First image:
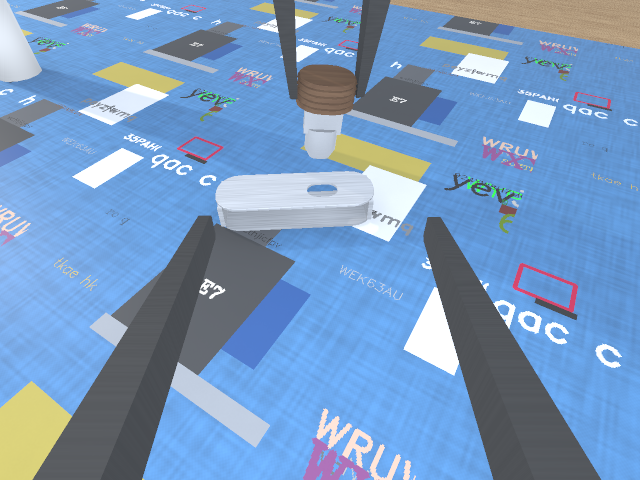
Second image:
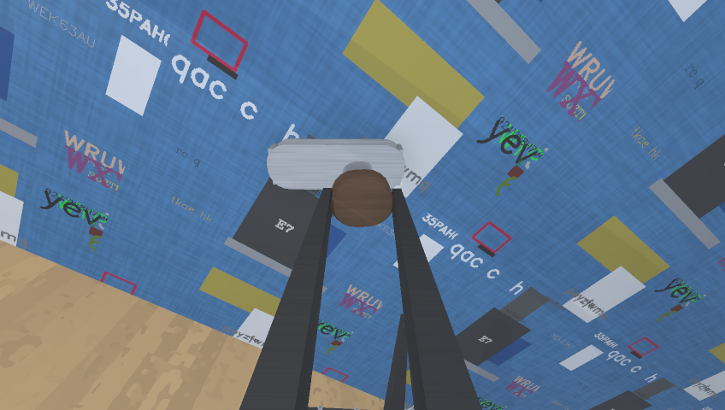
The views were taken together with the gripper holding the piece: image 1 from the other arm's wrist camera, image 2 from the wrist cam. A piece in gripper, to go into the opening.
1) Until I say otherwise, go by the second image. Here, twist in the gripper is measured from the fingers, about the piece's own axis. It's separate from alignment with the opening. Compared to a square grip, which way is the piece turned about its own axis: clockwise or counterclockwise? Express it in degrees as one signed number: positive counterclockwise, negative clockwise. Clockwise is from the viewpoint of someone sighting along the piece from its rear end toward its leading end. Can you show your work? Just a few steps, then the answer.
Across its leading end, its midline runs from [346, 169] to [366, 168]
Square in the fingers, that would run from [346, 169] to [366, 168]
So it's rolled about 0°
Final answer: 0
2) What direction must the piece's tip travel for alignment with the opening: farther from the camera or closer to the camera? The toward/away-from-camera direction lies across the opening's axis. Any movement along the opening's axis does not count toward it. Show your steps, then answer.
The second image: leading end at [356, 169], opening at [359, 170]
The first image: leading end at [318, 154], opening at [322, 189]
Let g be the gap along the axis, d the offset away from the second image's camera, and s the offset to the right in the second image
s ≈ -2.1 mm
In the second image it looks -0.8 mm out along the axis: 0.35 g + 0.94 d + 0.01 s = -0.8
In the first image it looks 21.8 mm out along the axis: 0.78 g - 0.63 d + 0.03 s = 21.8
Solving: g = 21.0 mm, d = -8.7 mm
Final answer: Farther
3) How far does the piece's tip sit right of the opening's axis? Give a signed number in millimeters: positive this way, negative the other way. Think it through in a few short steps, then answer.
Leading end at [356, 169], opening at [359, 170]
Gap along the axis ≈ 21.1 mm
Pushed straight in, it lands at [357, 159]
Its miss has a component of 2.9 px left
Scale that way ≈ 1.35 px/mm
Offset = 2.9 / 1.35 = 2.1 mm
Final answer: -2.1
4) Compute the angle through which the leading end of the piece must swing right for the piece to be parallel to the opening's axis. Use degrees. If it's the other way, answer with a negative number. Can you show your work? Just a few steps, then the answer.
Leading end at [356, 169]
50 mm back along its center line: [363, 205]
If it were straight, that would be at [354, 203]
The difference has a component of 8.7 px right
At about 1.97 px/mm, that's 8.7 / 1.97 = 4.4 mm
Its rear end leans asin(4.4 / 50) = 5° that way, so its leading end points left
Final answer: 5
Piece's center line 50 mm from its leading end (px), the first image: [327, 76]
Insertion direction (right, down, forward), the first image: [-0.01, 0.69, 0.73]
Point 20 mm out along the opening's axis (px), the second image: [359, 180]
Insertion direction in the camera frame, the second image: [0.00, -0.46, 0.89]
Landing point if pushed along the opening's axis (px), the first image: [318, 181]
